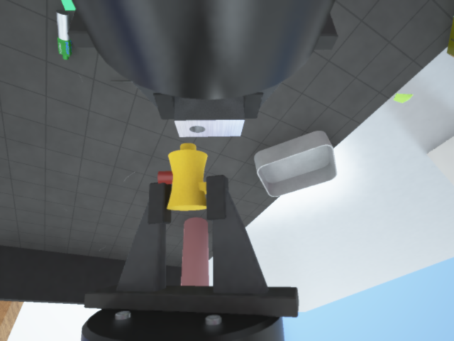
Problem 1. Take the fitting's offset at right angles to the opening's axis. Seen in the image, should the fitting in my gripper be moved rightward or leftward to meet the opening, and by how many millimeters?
Rightward, 4.6 mm
